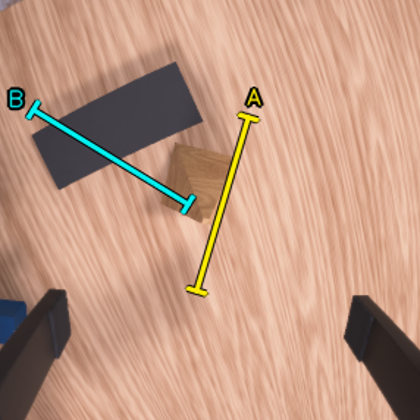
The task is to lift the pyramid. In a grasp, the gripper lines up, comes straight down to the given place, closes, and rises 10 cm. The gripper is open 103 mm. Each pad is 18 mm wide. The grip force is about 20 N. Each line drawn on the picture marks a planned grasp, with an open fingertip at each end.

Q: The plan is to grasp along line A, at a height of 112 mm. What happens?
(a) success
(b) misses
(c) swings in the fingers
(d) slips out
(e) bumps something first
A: a
